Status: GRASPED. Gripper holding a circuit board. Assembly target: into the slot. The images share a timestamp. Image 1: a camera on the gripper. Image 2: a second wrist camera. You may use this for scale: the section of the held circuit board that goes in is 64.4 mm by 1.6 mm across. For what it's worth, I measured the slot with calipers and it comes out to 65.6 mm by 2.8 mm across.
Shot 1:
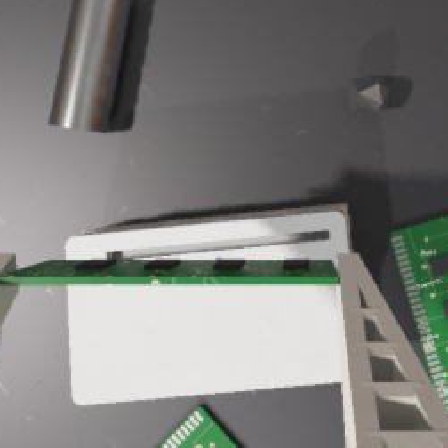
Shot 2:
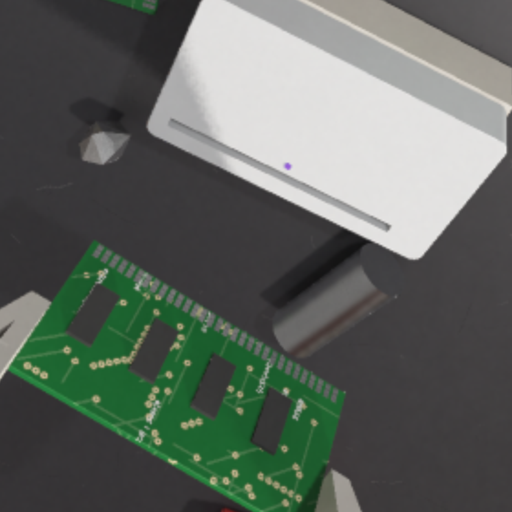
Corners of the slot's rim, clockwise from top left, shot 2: (171, 118), (392, 225), (387, 232), (167, 125)
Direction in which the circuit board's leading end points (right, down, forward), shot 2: [0.23, -0.56, 0.80]
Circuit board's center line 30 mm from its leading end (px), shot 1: (171, 277)
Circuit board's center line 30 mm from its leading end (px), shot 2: (171, 433)
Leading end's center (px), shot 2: (221, 319)
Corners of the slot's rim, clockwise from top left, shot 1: (106, 251), (329, 229), (330, 239), (106, 261)
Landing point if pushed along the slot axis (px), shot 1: (226, 244)
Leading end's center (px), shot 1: (191, 263)
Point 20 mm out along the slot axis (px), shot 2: (265, 225)
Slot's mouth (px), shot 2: (281, 176)
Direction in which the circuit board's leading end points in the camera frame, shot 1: [0.00, 0.19, 0.98]

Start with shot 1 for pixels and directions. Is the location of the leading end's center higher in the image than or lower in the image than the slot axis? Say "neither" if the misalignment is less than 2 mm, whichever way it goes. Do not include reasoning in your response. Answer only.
neither
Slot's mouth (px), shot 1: (217, 245)
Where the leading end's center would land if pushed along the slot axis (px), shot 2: (272, 172)

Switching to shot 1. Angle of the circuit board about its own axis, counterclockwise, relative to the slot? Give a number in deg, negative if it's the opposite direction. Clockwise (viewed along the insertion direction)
-6

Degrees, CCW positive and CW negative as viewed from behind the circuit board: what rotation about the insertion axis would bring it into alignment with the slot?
6°
